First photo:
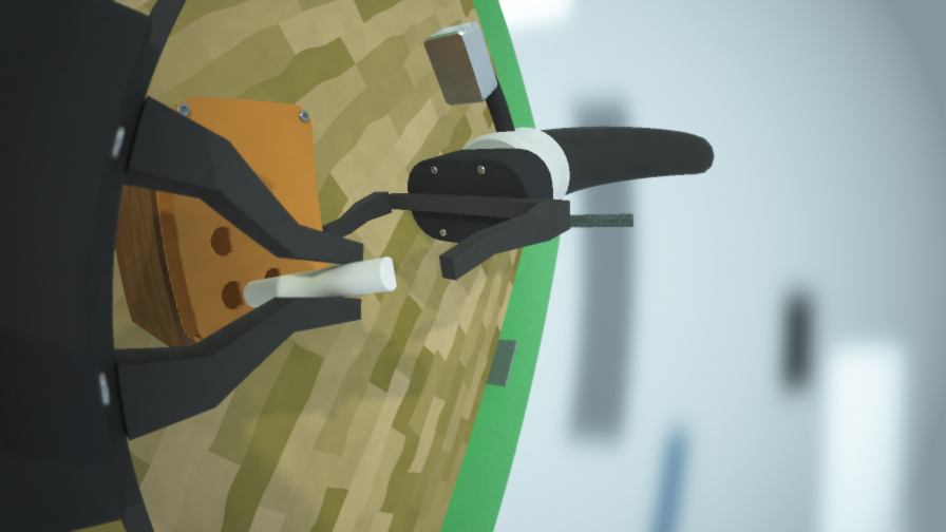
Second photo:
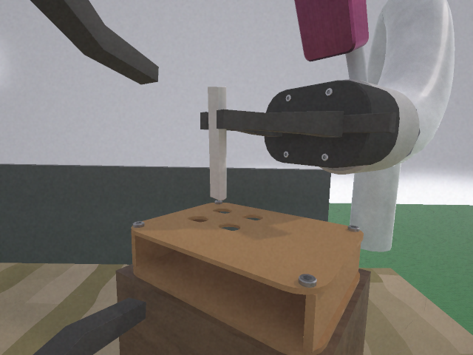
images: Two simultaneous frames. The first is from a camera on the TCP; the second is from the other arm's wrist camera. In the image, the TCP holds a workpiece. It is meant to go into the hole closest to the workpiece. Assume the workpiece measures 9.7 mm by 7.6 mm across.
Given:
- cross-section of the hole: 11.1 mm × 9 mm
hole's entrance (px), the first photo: (234, 295)
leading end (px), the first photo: (253, 294)
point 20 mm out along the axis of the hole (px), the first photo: (259, 299)
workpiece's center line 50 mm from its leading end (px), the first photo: (356, 278)
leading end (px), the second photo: (218, 197)
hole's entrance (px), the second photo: (222, 210)
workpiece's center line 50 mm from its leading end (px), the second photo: (217, 110)
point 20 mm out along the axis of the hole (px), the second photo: (222, 178)
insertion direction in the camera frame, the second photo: [-0.02, 0.99, 0.14]
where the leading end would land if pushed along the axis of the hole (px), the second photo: (218, 212)
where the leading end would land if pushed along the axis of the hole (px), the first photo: (242, 293)
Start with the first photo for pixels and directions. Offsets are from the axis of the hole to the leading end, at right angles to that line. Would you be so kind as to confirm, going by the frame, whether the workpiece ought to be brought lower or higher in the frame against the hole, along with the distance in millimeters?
Lower, 1 mm
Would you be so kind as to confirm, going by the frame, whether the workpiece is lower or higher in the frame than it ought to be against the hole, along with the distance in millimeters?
Higher, 1 mm
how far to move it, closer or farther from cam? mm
closer, 4 mm
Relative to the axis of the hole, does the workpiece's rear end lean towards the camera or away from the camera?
away
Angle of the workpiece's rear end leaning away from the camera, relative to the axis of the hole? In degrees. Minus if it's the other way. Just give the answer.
6
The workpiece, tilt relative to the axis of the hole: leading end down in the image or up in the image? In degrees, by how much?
down, 10°
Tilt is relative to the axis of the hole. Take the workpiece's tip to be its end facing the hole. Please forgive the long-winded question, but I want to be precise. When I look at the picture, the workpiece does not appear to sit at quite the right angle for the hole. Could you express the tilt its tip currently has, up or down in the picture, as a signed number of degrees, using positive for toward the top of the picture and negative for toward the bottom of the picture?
-10°
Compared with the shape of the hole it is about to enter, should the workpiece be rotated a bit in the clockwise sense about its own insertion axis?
No
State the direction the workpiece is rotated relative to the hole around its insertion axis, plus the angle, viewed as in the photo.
clockwise, 7°
